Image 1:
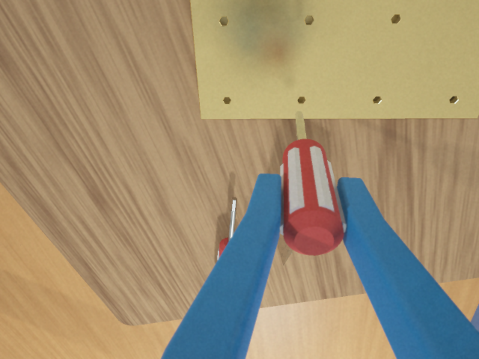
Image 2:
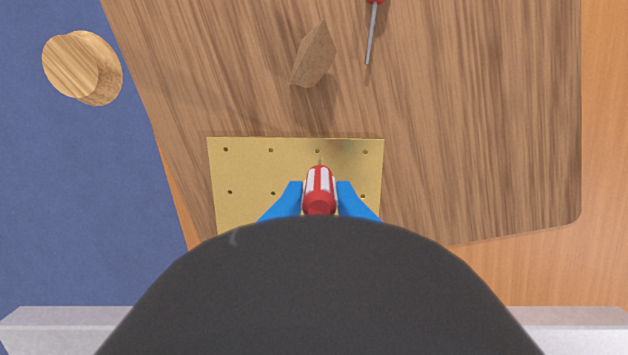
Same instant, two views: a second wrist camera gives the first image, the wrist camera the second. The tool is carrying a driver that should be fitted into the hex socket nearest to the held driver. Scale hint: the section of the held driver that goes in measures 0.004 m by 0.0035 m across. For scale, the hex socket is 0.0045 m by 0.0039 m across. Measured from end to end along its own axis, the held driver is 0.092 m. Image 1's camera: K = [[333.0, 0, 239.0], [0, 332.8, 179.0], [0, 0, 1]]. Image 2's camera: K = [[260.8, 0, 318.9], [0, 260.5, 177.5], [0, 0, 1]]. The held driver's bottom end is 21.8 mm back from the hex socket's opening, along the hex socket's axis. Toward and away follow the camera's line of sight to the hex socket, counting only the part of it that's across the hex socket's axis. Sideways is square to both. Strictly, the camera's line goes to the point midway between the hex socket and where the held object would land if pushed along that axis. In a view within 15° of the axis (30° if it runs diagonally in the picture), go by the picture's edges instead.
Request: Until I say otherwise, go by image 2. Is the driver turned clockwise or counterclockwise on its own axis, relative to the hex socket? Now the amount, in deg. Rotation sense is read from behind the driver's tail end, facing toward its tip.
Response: Hard to tell from this view: somewhere between 11 degrees clockwise and 23 degrees counterclockwise. I'd look again from closer, or from another side.
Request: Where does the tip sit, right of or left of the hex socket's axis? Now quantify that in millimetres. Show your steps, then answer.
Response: Tip at (319, 158), hex socket at (317, 151)
Gap along the axis ≈ 21.8 mm
Pushed straight in, it lands at (322, 153)
Its miss has a component of 4.6 px right
Scale that way ≈ 1.14 px/mm
Offset = 4.6 / 1.14 = 4.0 mm
So: 4.0 mm right
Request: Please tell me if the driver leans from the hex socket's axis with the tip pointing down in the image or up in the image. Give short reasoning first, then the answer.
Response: Tip at (319, 158)
50 mm back along its center line: (319, 179)
If it were straight, that would be at (313, 175)
The difference has a component of 4.2 px down in the image
At about 1.56 px/mm, that's 4.2 / 1.56 = 2.7 mm
Its tail end leans asin(2.7 / 50) = 3° that way, so its tip points up in the image
So: up
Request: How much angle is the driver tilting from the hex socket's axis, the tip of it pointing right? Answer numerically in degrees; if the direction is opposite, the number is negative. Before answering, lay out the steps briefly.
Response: Tip at (319, 158)
50 mm back along its center line: (319, 179)
If it were straight, that would be at (313, 175)
The difference has a component of 6.2 px right
At about 1.62 px/mm, that's 6.2 / 1.62 = 3.8 mm
Its tail end leans asin(3.8 / 50) = 4° that way, so its tip points left
So: -4
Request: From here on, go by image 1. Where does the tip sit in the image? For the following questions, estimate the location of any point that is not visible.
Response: (299, 114)
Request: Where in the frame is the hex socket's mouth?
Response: (301, 100)
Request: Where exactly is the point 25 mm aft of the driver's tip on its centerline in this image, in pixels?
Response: (301, 135)
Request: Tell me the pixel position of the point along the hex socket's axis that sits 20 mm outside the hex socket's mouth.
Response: (306, 115)
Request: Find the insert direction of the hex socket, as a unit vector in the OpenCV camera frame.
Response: [0.03, -0.58, 0.81]
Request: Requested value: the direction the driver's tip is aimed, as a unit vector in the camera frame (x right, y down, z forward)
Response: [0.11, -0.53, 0.84]
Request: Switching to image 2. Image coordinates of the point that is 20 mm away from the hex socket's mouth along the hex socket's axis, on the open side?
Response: (315, 155)
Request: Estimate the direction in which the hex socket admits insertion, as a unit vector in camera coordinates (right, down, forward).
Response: [0.08, -0.28, 0.96]
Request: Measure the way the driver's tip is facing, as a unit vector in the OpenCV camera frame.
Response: [0.01, -0.33, 0.94]
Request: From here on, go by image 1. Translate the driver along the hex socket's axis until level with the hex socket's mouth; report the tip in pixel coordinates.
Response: (294, 97)
